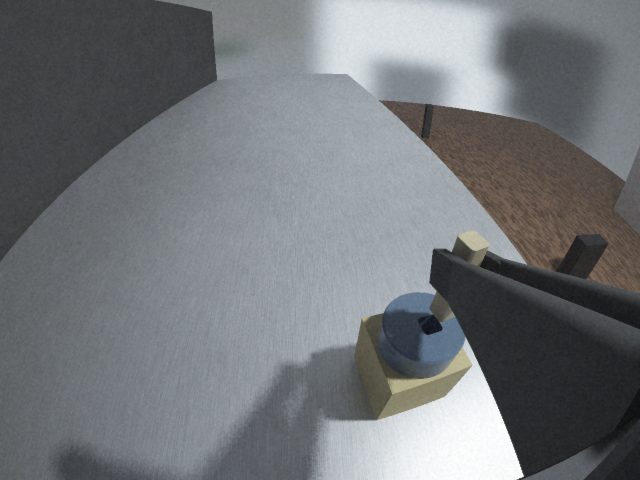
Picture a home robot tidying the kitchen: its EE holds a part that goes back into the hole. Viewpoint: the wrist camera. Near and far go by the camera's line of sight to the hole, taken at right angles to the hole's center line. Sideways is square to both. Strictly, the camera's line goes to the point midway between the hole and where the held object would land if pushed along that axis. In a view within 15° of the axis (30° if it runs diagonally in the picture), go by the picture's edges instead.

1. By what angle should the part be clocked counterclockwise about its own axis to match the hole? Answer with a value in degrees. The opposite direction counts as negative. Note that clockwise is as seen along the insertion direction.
-8
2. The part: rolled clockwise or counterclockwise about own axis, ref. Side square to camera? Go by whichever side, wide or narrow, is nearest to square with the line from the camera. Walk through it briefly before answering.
Across its leading end, its midline runs from [436, 303] to [448, 319]
Square to the camera, that would run from [432, 307] to [452, 316]
So it's rolled about 33° clockwise
Final answer: Clockwise
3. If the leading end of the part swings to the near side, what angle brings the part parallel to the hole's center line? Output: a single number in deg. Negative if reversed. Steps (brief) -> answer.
If it were straight, the part would be seen about 43° from end-on
It's seen about 43° from end-on
Its back end leans 43 - 43 = 0°
Final answer: 0
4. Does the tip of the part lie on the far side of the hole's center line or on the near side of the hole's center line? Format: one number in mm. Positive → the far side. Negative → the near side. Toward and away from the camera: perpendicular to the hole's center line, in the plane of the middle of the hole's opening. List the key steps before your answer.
Leading end at [442, 311], hole at [430, 324]
Gap along the axis ≈ 9.0 mm
Pushed straight in, it lands at [436, 322]
Its miss has a component of 4.5 px to the far side
Scale that way ≈ 1.54 px/mm
Offset = 4.5 / 1.54 = 2.9 mm
Final answer: +2.9
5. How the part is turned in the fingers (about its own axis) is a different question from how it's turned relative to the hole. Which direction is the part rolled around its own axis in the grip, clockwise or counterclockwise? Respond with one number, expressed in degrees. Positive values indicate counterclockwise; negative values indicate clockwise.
+21
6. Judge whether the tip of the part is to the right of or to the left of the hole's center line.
Right
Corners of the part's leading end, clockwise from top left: [427, 307], [444, 300], [456, 315], [440, 323]
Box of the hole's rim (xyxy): [416, 313, 444, 335]
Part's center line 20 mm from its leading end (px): [455, 283]
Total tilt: 0 degrees
